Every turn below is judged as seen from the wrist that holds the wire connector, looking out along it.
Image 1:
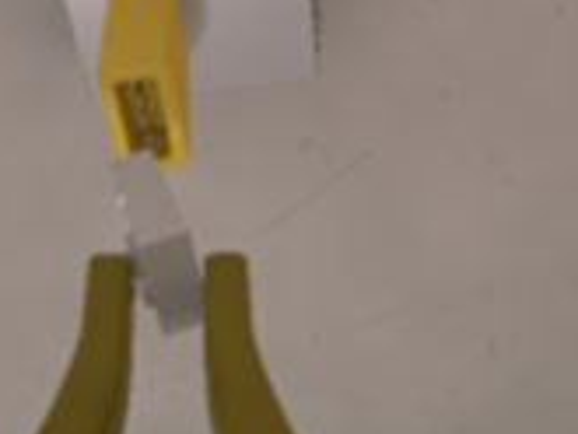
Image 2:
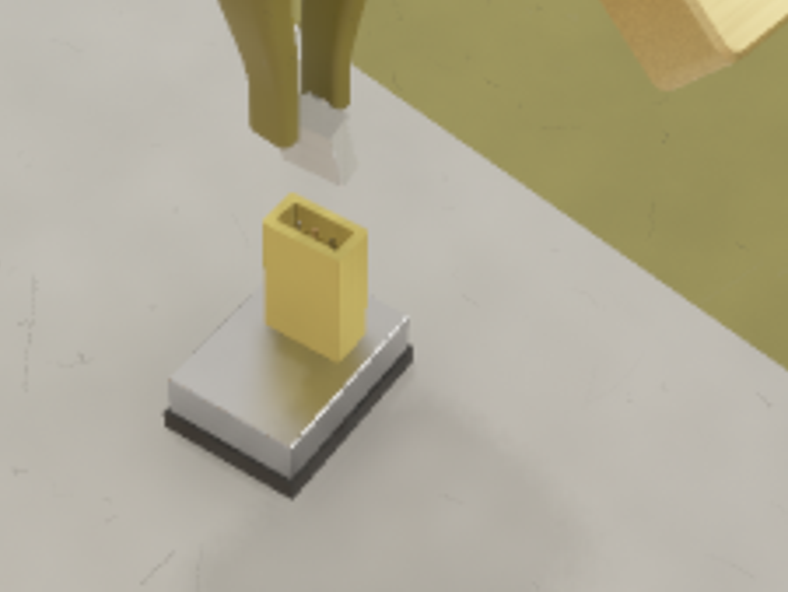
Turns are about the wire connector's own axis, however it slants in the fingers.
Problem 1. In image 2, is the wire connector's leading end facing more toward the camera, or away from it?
away
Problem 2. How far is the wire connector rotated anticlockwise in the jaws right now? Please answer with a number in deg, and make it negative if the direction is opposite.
+10
